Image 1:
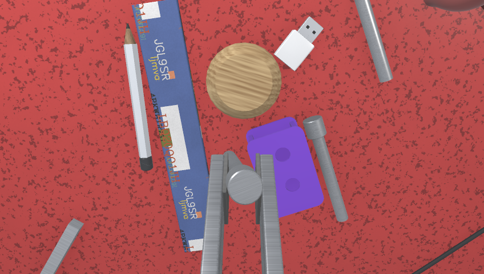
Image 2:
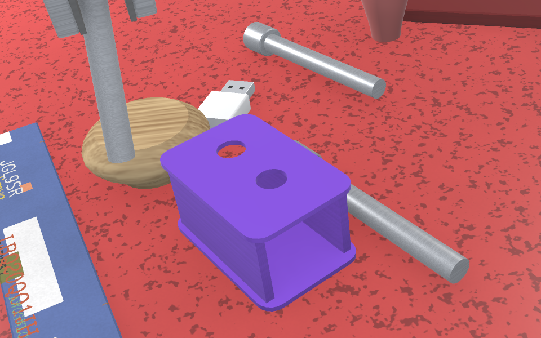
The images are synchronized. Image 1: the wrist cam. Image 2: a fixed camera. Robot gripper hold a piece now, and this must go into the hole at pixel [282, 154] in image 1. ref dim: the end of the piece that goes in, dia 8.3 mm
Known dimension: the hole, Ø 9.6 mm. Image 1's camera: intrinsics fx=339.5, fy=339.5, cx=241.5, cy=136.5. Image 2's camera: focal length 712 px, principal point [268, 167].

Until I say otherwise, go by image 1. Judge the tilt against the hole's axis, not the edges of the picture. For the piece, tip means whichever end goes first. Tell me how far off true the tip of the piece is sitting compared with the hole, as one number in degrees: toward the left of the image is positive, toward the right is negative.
8°
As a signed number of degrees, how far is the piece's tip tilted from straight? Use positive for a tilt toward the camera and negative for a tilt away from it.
-10°
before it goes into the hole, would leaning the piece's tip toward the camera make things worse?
no
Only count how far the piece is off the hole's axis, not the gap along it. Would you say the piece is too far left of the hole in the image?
Yes
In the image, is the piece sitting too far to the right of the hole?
No
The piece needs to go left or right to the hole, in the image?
Right
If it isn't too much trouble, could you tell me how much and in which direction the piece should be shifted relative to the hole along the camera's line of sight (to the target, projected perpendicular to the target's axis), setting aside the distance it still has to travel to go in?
6.4 mm away from the camera
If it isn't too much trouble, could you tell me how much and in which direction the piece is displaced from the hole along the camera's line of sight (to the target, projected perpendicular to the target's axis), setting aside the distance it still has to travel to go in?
6.4 mm toward the camera
